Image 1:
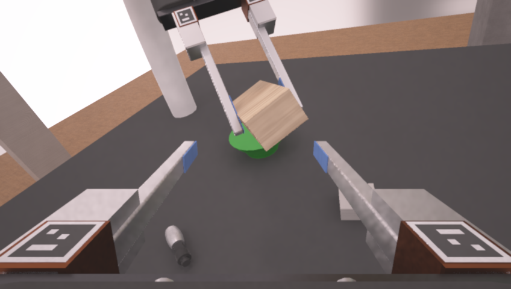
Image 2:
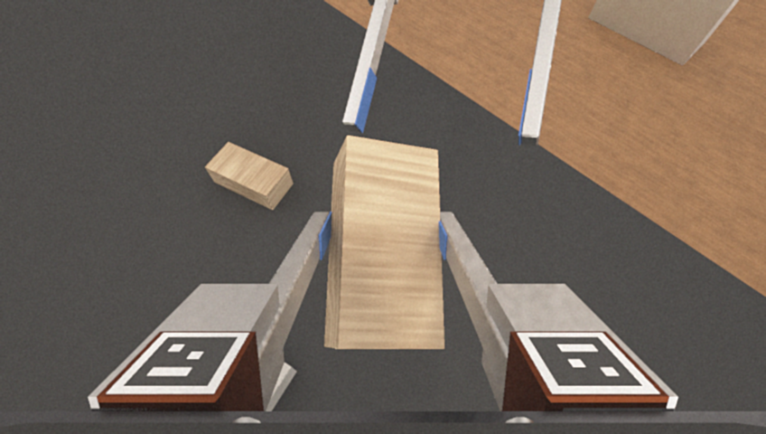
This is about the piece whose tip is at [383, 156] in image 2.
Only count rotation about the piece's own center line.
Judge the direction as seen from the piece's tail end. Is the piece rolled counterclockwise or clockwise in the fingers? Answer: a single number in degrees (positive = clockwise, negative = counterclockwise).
18
